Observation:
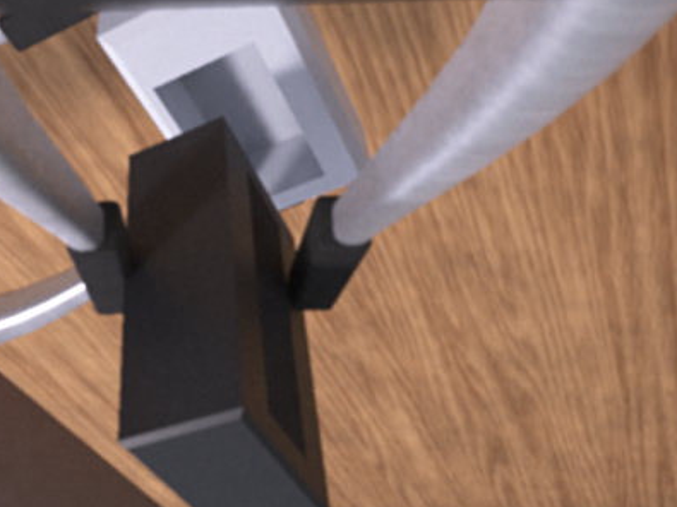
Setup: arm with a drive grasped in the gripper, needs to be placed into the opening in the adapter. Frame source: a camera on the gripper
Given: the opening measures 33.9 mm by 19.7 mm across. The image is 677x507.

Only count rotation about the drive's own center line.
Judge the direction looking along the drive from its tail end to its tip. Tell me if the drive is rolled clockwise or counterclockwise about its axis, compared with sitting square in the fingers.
Counterclockwise

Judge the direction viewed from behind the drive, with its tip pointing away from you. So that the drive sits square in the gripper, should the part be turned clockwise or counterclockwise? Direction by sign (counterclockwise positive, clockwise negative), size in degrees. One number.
-26

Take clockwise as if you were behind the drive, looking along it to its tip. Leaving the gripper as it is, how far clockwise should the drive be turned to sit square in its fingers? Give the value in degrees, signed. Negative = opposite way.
26
